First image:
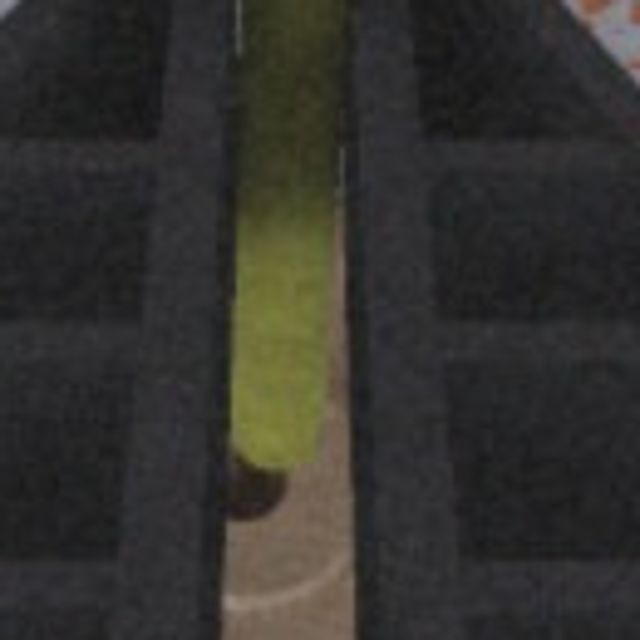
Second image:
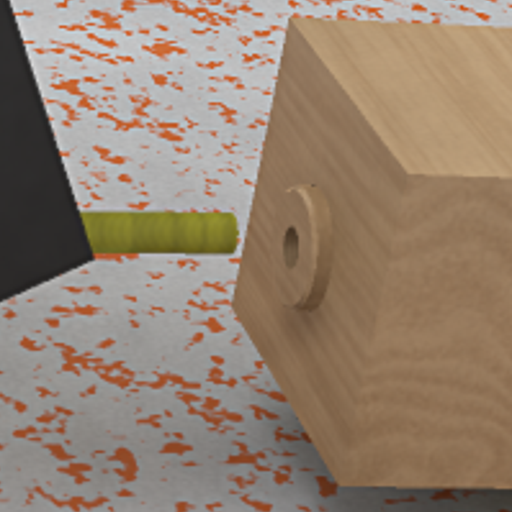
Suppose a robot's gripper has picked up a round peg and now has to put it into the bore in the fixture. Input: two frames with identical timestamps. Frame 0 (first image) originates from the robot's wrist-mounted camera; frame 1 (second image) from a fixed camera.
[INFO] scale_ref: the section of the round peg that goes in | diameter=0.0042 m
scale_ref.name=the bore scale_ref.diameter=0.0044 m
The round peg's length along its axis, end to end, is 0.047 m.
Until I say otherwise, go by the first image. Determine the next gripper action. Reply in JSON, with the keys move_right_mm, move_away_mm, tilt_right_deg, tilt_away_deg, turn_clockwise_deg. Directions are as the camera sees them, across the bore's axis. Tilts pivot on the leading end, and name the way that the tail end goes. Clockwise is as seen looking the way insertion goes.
{"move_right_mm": -1.5, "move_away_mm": 0.7, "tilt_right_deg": 1, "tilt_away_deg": -1, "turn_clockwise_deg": 0}
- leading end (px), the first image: [277, 427]
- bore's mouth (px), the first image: [242, 477]
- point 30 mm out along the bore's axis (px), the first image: [263, 100]
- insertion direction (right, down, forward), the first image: [-0.04, 0.72, 0.70]
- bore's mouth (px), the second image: [291, 248]
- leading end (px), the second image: [231, 233]
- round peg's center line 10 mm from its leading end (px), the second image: [135, 232]
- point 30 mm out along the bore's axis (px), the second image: [1, 239]
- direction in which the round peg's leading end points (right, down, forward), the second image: [0.97, 0.01, 0.22]
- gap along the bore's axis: 6.0 mm
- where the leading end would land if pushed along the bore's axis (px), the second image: [287, 235]
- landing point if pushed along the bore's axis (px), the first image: [272, 492]
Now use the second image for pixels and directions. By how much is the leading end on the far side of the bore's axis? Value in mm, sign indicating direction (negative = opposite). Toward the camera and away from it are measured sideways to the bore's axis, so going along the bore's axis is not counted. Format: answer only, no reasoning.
1.0
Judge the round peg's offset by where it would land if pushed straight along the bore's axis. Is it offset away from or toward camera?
Away
